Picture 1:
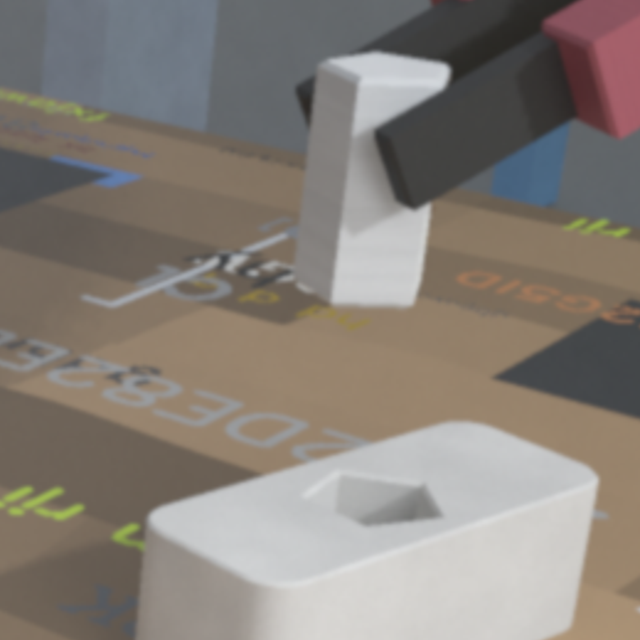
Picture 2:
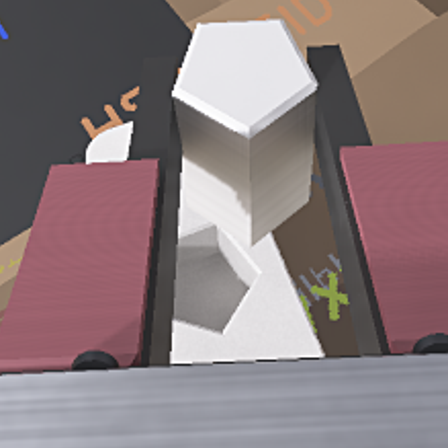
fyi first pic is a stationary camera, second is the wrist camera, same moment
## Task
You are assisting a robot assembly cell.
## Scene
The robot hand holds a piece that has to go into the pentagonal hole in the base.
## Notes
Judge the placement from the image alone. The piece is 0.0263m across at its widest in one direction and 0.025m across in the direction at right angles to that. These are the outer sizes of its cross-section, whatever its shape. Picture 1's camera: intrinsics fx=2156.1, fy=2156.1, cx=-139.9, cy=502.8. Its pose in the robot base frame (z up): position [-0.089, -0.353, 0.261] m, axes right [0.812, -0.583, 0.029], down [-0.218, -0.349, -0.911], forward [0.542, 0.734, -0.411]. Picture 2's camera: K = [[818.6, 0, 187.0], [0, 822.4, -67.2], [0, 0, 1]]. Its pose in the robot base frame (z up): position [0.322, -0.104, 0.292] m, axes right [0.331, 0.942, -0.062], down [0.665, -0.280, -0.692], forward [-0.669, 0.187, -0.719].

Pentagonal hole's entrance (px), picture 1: (374, 497)
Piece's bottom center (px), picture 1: (359, 291)
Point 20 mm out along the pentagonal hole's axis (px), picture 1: (386, 408)
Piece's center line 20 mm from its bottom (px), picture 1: (372, 196)
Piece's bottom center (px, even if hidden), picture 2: (246, 188)
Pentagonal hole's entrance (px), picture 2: (202, 275)
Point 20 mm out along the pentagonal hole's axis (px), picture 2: (197, 242)
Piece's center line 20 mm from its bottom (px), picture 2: (245, 141)
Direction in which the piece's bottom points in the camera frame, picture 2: [0.06, 0.69, 0.72]
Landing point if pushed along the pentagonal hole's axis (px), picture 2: (248, 263)
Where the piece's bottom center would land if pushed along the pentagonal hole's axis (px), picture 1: (335, 476)

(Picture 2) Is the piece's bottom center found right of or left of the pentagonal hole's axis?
Right

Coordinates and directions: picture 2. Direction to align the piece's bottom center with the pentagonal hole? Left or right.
Left

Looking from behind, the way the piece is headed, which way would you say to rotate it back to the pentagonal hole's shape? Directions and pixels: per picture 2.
Counterclockwise.

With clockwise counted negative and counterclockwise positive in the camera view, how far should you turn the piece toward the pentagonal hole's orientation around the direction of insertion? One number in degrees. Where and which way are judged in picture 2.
+18°

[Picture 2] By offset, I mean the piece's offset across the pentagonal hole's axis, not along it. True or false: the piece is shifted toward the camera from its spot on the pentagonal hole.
False

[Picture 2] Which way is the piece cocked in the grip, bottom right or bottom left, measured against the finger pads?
Left

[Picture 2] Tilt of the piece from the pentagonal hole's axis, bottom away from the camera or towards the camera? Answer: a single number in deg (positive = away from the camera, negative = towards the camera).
0

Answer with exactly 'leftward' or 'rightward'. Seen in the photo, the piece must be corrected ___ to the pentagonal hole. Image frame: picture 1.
rightward

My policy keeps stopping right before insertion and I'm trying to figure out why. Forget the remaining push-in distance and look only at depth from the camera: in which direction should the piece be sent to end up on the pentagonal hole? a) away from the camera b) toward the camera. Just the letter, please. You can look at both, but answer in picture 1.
b

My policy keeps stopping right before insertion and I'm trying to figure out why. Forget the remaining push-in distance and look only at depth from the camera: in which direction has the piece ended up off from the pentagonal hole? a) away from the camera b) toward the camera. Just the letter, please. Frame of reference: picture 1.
a
